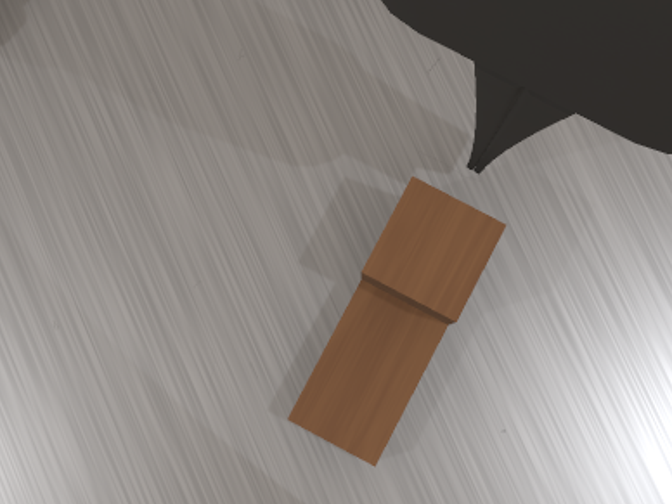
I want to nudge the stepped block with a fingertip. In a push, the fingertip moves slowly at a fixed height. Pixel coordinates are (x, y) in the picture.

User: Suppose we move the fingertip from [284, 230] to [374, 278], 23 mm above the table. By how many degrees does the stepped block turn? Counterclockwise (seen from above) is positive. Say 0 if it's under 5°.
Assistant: 0
